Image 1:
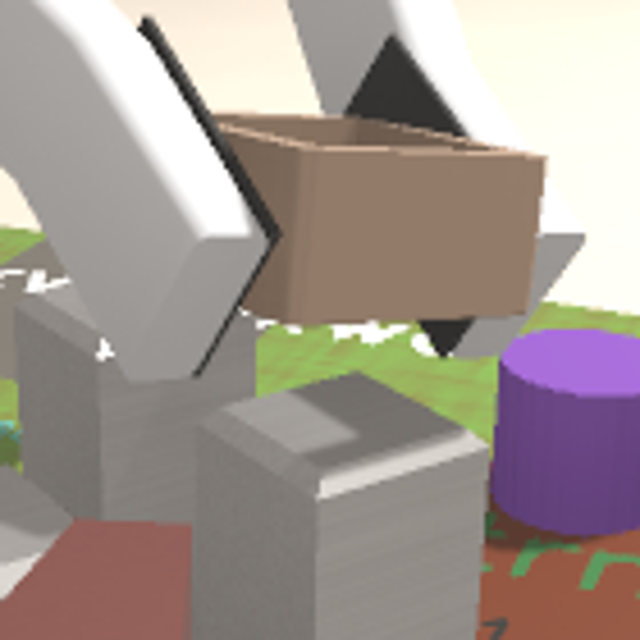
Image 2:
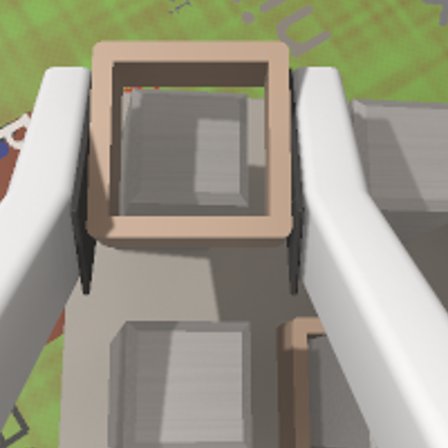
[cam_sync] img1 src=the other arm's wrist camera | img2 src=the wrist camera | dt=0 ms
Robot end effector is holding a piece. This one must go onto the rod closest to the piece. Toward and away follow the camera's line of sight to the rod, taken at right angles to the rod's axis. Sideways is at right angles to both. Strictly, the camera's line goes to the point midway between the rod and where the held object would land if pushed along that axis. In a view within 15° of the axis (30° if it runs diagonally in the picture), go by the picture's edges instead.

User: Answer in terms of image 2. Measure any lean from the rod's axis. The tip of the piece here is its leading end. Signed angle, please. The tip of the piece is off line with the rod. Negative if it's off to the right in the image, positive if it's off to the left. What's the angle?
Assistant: -6°

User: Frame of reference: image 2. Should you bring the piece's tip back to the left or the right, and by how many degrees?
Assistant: The left, 6°

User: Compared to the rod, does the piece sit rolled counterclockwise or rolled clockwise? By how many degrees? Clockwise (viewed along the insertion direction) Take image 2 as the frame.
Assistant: 0°

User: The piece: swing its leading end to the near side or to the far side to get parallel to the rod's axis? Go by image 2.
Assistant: Near side

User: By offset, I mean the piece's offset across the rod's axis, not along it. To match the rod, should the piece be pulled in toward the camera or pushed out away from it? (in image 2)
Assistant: Pushed out

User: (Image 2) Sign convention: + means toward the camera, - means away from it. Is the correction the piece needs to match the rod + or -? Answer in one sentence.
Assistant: The correction is -.
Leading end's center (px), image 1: [322, 288]
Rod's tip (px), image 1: [341, 416]
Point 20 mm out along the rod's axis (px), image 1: [346, 238]
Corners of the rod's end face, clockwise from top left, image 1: [220, 407], [358, 370], [465, 427], [322, 469]
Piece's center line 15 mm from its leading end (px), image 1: [336, 149]
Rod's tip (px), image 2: [191, 143]
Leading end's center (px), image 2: [193, 155]
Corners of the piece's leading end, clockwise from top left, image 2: [104, 68], [282, 68], [285, 247], [99, 247]
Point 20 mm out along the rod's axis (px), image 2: [206, 113]
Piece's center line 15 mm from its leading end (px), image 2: [190, 139]
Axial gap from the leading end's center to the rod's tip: 12.6 mm
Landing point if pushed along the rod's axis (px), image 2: [184, 172]
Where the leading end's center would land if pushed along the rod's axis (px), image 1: [320, 396]

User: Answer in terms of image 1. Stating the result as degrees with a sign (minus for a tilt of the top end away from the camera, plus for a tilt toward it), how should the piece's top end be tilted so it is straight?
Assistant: +9°

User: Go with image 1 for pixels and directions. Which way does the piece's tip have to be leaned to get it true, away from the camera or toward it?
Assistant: Away
